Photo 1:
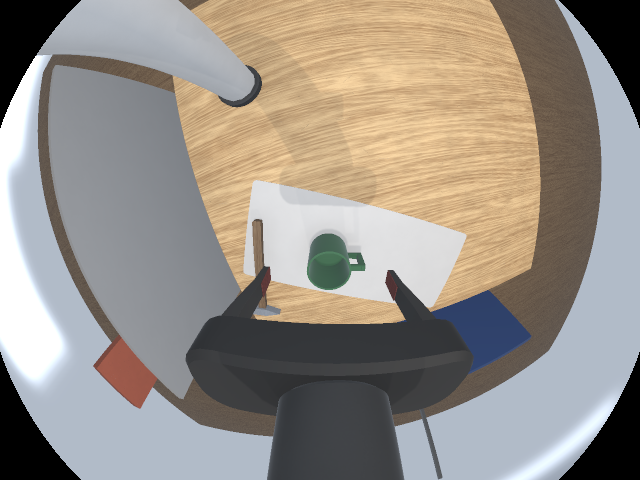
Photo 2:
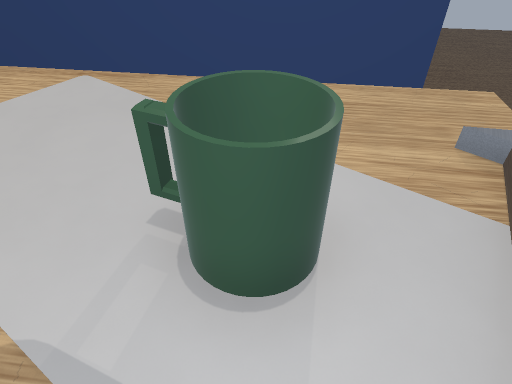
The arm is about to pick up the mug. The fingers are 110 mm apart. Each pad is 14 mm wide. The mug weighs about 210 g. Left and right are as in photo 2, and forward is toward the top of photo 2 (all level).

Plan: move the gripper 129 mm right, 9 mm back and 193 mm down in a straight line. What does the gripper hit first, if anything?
Nothing
